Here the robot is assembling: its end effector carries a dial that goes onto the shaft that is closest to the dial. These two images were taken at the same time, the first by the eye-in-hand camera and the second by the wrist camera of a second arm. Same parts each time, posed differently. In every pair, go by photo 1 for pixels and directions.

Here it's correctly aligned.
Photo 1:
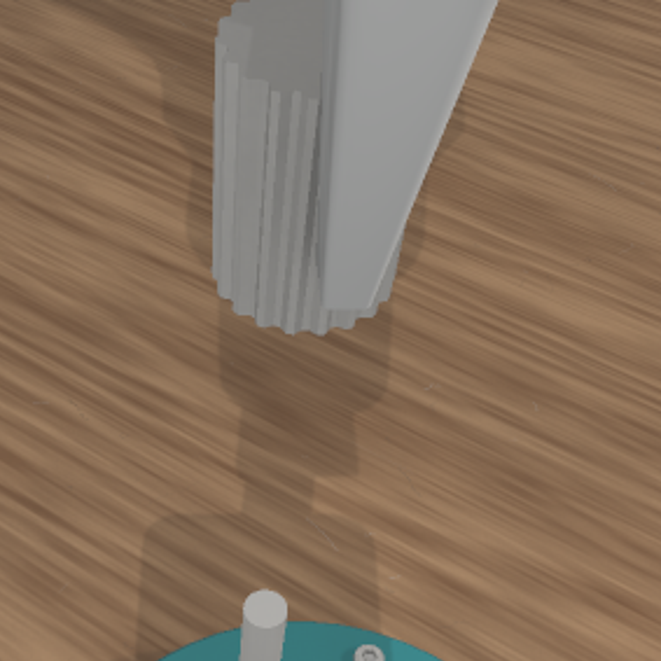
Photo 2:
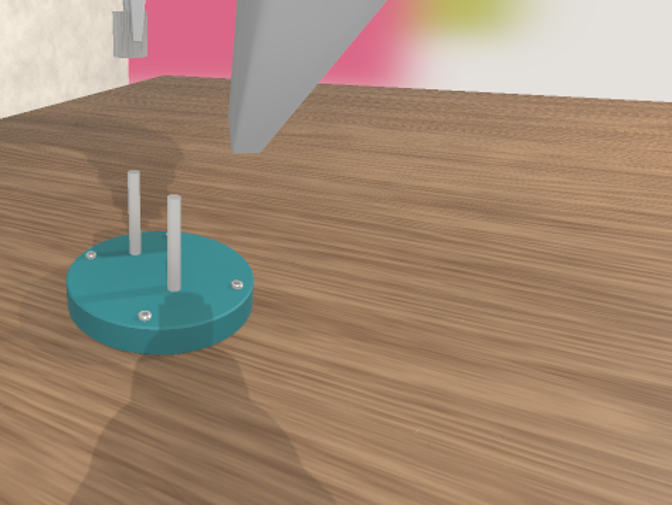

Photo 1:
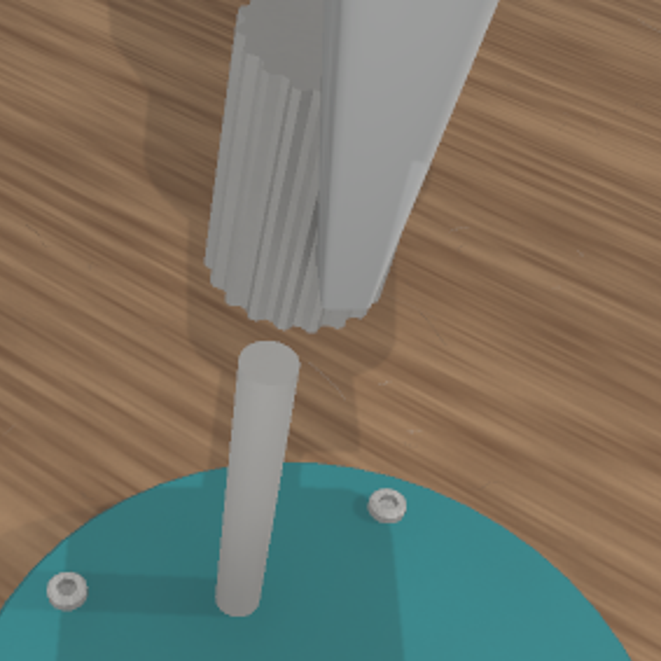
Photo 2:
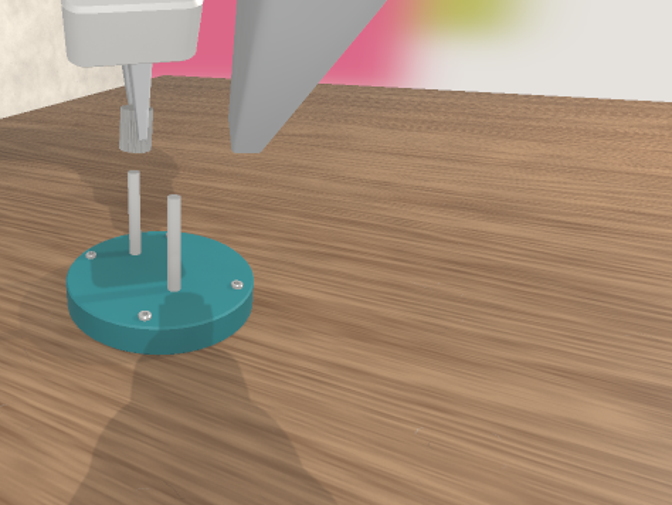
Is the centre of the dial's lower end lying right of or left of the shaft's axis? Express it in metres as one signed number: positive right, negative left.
0.0012
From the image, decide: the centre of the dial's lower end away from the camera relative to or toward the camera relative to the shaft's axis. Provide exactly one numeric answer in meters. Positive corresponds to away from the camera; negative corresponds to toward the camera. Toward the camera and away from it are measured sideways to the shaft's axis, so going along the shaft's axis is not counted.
-0.0002
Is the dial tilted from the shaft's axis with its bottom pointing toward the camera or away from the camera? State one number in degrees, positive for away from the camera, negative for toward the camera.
1
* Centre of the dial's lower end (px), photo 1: (294,266)

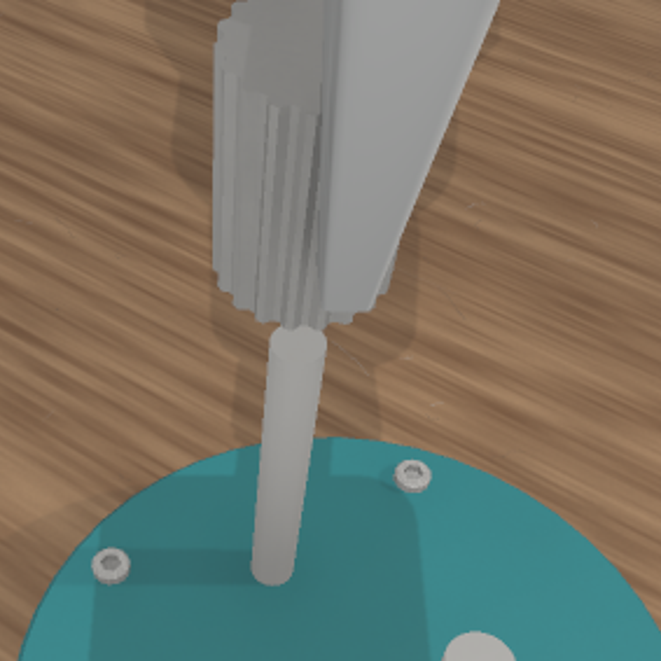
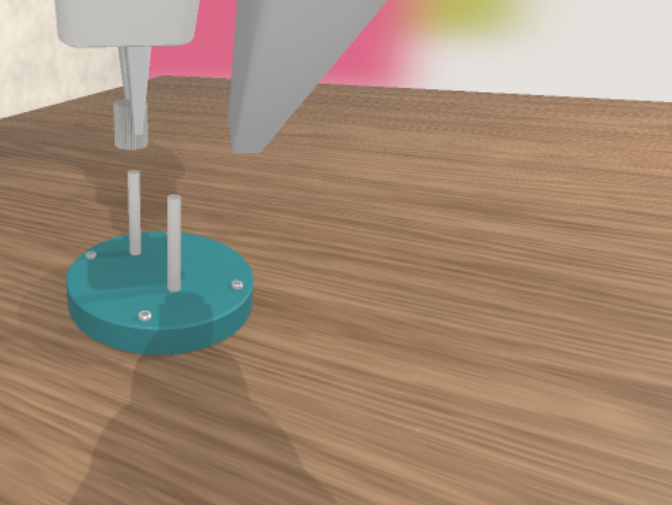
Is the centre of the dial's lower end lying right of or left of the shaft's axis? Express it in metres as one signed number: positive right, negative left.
-0.0006
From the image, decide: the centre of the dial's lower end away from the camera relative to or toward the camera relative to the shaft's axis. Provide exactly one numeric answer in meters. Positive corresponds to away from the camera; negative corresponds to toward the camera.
-0.0068
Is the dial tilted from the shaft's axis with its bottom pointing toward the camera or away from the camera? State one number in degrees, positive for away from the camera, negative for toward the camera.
3
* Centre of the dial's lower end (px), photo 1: (302,262)

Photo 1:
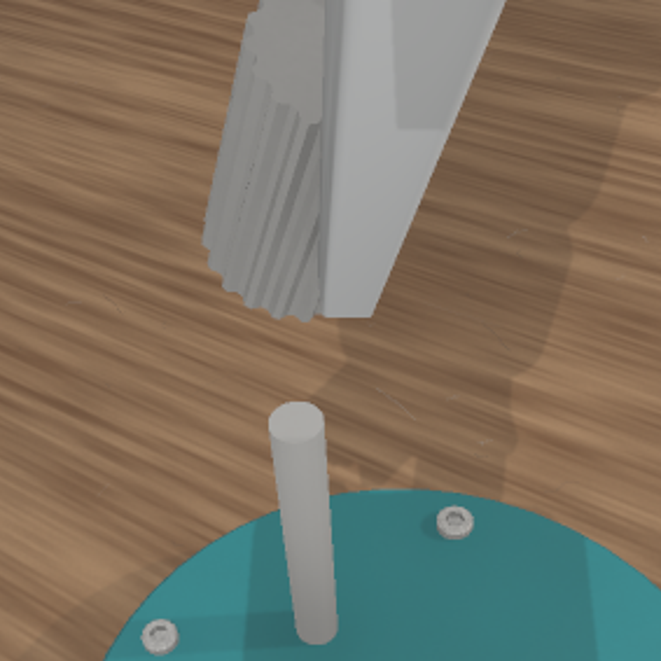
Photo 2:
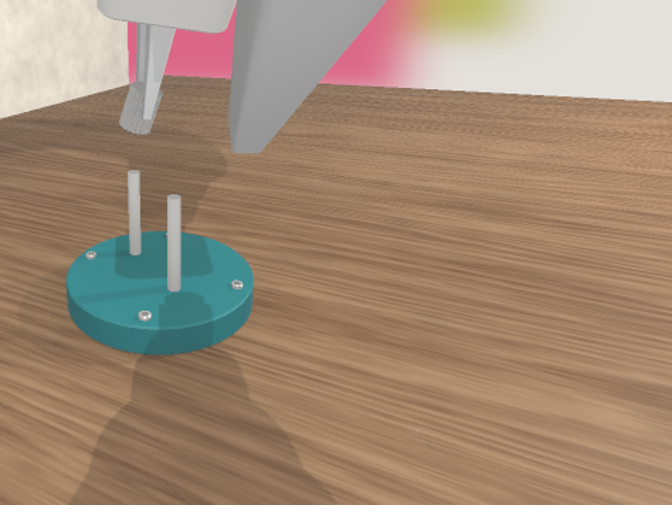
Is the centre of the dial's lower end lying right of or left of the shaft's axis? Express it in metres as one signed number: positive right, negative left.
0.0012
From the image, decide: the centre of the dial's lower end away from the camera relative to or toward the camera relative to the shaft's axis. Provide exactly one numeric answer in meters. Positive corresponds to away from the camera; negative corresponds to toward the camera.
0.0000
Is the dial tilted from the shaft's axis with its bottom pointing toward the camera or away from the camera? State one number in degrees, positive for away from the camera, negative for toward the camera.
13
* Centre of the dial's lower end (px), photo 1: (290,246)
